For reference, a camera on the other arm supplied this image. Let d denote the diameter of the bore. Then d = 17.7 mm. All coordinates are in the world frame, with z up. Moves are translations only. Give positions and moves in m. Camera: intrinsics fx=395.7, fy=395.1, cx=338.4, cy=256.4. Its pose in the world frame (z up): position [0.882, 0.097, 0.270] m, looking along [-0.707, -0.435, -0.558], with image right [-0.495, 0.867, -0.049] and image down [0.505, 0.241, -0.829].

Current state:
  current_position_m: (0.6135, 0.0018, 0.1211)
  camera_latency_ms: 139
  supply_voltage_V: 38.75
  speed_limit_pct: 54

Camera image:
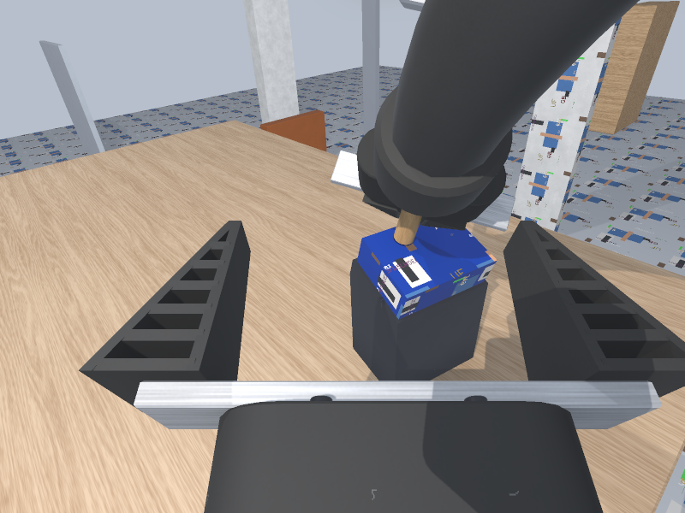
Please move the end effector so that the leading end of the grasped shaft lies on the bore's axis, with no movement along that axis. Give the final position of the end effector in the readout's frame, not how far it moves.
(0.6133, 0.0018, 0.1212)
